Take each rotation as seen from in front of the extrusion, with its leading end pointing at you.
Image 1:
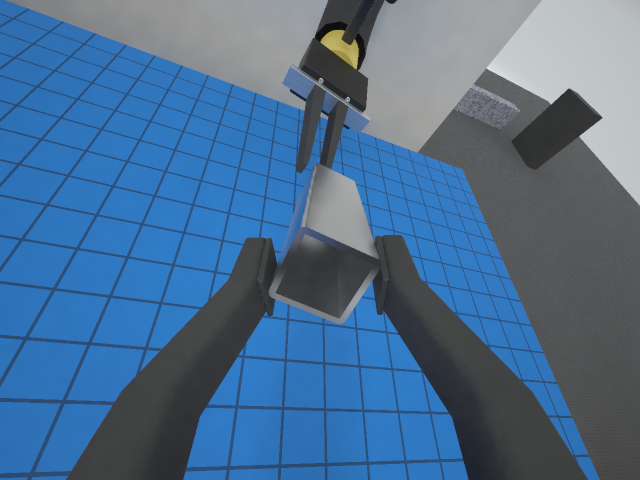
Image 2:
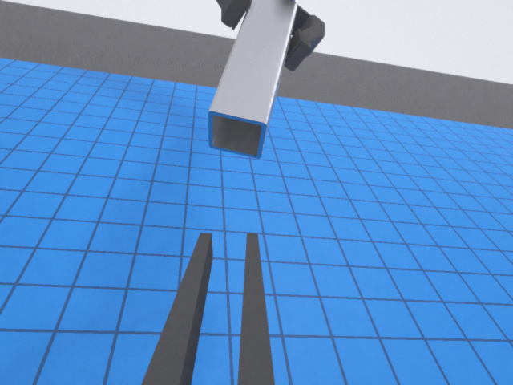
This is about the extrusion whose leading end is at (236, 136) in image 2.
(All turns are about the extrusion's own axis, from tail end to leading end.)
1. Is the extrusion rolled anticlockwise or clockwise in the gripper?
Anticlockwise

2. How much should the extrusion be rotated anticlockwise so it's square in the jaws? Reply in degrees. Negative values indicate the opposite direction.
-28
